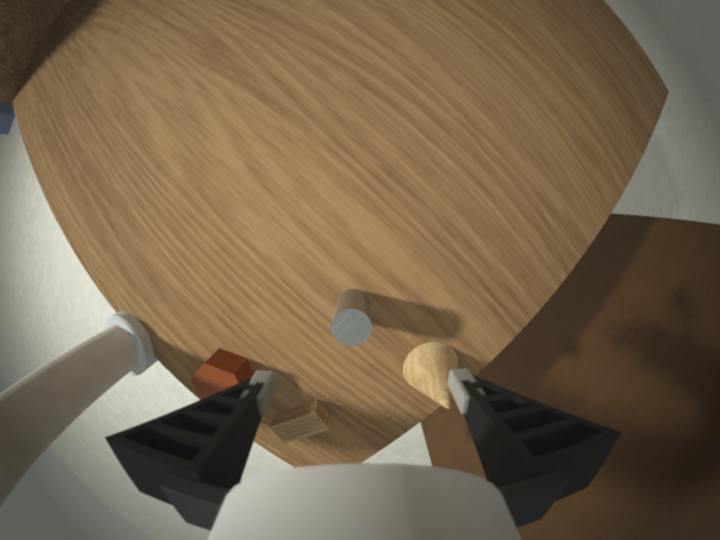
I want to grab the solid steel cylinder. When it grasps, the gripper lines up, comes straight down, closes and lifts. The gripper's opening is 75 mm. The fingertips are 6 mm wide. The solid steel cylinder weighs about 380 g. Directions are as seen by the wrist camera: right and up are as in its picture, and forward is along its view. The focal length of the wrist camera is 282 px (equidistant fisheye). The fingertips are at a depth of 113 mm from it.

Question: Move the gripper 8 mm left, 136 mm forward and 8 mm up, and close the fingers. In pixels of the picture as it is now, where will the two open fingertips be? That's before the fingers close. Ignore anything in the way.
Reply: (310, 314) and (393, 313)

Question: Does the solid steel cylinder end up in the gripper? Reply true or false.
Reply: true

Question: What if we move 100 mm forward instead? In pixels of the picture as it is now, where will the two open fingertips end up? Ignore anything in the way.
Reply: (313, 331) and (409, 330)

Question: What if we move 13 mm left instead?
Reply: (250, 377) and (420, 379)
